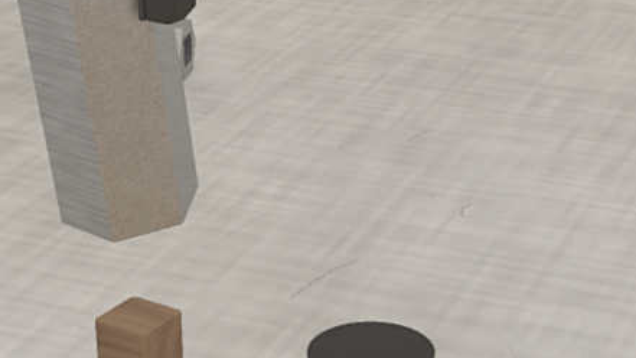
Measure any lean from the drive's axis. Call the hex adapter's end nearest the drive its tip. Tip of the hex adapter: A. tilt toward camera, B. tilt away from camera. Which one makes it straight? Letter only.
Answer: A
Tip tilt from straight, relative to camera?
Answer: 6° away from the camera.
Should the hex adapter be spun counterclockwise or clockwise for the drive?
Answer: Counterclockwise
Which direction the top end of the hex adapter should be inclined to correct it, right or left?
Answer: It should be inclined to the right.
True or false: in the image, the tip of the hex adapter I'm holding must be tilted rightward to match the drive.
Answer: False
